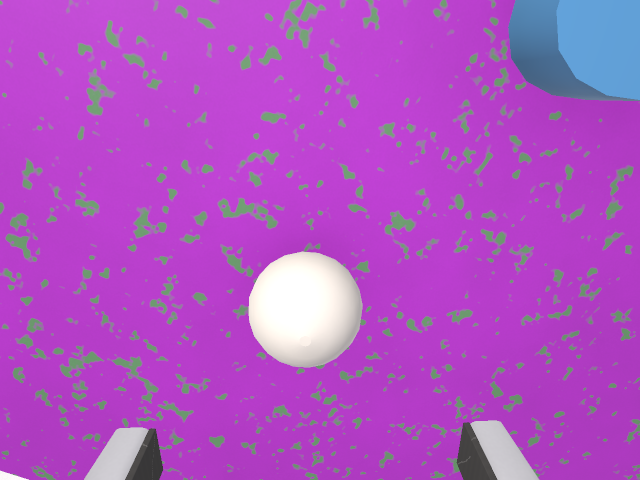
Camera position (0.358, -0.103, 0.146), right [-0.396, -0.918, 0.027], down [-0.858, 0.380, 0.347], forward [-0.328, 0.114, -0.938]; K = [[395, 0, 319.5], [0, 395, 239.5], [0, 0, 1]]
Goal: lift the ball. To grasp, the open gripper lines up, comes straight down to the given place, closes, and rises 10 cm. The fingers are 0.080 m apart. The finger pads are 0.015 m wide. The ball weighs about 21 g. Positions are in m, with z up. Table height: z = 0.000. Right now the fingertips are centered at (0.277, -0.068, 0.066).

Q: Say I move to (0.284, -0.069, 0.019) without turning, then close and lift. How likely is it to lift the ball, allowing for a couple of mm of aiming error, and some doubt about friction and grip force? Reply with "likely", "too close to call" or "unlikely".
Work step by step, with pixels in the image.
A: Open fingertips: (196, 328) and (409, 325)
Their height above the table: 0.019 m
Way in: clear.
The fingers overlap it by 0.022 m from their tips.
Width at the pads: 0.040 m
Once gripped, the pads press on it about 10° from head-on.
Weight: about 21 g
Center of mass: (305, 307), 0.009 m horizontally from the middle of where it's gripped
The pads can hold that.
Answer: likely
